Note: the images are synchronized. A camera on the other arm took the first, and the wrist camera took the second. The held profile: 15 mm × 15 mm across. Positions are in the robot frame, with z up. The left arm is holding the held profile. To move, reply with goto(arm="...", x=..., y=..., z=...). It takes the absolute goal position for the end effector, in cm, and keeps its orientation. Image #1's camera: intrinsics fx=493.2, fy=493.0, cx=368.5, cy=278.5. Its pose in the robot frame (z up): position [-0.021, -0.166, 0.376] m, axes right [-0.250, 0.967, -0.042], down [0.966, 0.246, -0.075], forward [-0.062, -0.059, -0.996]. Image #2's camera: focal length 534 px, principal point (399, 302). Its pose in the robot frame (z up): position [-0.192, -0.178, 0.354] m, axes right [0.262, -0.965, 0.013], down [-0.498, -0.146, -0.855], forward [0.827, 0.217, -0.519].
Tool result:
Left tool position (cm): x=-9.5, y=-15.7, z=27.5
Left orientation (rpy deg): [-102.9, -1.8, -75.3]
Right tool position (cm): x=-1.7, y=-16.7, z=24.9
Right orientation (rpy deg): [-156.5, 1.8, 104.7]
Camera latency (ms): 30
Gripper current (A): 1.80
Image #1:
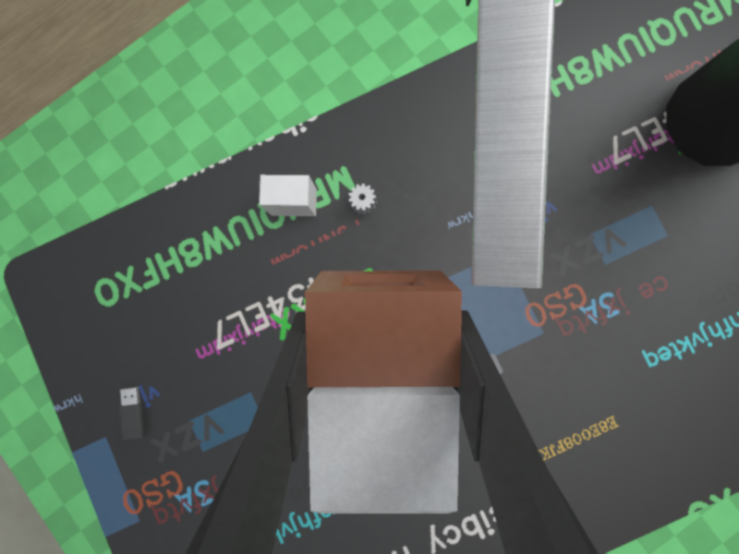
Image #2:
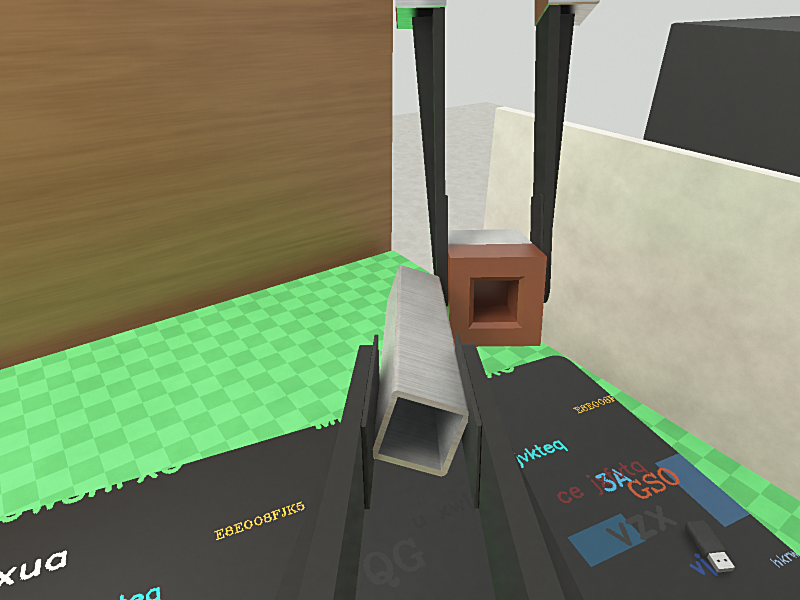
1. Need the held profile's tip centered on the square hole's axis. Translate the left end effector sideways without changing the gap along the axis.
goto(arm="left", x=-8.9, y=-18.6, z=27.1)
